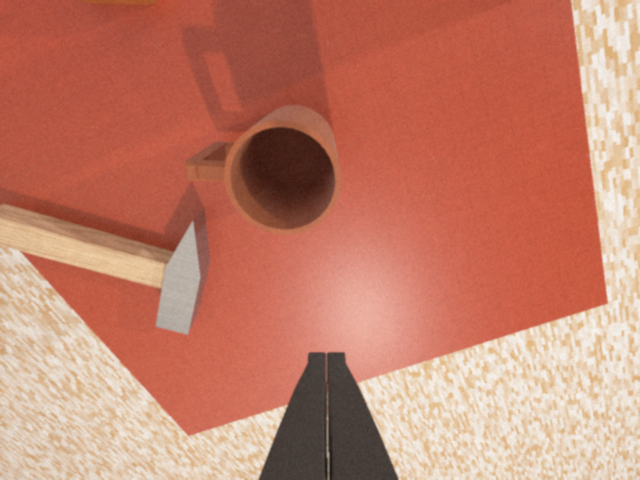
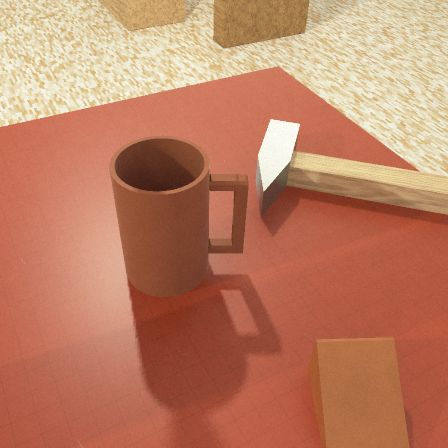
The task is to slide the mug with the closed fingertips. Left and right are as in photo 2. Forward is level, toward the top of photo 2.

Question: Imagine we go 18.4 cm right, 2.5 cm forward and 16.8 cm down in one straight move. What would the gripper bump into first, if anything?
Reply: Nothing
